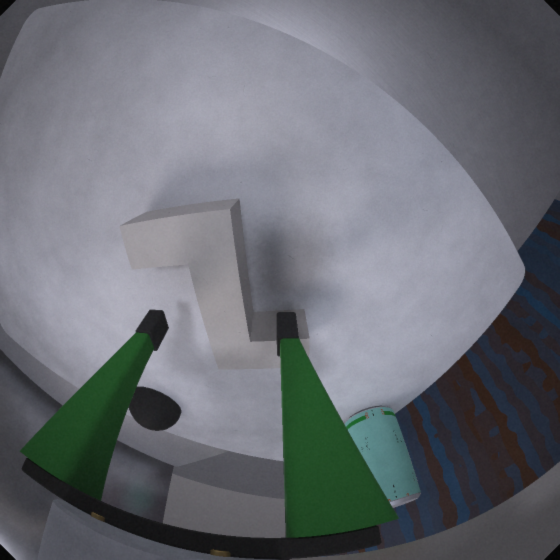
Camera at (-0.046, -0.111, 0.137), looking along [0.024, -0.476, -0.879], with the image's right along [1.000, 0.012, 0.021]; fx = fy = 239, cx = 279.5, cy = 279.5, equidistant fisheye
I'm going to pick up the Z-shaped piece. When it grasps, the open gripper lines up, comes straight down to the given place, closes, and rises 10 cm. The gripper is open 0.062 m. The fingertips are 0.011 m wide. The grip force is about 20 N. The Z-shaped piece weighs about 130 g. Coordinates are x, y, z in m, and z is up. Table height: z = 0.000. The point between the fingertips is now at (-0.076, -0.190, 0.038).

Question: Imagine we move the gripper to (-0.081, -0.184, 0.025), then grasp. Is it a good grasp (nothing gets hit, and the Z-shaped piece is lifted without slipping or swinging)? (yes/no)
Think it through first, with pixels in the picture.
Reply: Open fingertips: (164, 297) and (266, 298)
Their height above the table: 0.025 m
Way in: clear.
The fingers overlap it by 0.006 m from their tips.
Width at the pads: 0.026 m
Once gripped, the pads press on it head-on.
Weight: about 130 g
Center of mass: (225, 292), 0.001 m horizontally from the middle of where it's gripped
The pads can hold that.
Answer: yes
